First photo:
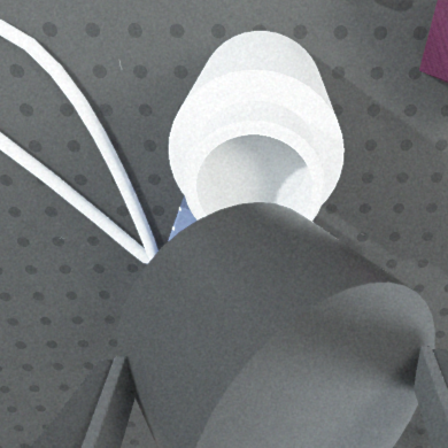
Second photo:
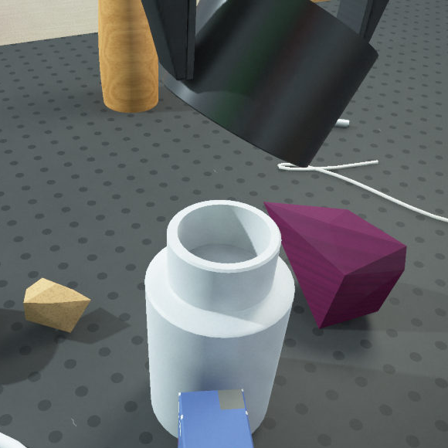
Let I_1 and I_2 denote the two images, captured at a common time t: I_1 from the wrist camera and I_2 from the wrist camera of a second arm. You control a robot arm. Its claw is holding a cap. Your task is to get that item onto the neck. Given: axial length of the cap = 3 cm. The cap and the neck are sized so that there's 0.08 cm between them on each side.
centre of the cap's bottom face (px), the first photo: [235, 308]
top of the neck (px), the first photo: [254, 189]
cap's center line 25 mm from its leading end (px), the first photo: [311, 396]
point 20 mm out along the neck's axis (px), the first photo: [251, 229]
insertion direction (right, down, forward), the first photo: [-0.05, -0.43, 0.90]
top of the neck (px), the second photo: [224, 232]
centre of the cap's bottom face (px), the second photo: [236, 123]
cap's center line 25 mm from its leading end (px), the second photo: [288, 29]
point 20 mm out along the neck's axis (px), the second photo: [228, 179]
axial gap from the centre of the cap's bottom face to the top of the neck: 40.4 mm
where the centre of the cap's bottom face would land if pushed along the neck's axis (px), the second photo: [224, 243]
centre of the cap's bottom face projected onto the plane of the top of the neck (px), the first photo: [246, 205]
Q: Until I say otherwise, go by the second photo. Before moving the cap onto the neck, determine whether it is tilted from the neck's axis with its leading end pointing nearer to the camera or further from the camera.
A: nearer
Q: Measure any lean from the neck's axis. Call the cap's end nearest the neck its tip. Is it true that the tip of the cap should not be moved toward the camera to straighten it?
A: Yes
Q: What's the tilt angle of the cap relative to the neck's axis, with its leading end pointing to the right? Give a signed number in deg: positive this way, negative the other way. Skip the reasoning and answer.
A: -25
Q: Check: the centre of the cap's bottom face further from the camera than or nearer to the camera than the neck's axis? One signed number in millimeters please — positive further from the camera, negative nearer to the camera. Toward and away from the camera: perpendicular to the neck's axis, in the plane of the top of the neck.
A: -5.6
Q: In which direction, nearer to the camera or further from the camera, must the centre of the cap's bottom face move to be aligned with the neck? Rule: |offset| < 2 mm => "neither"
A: further
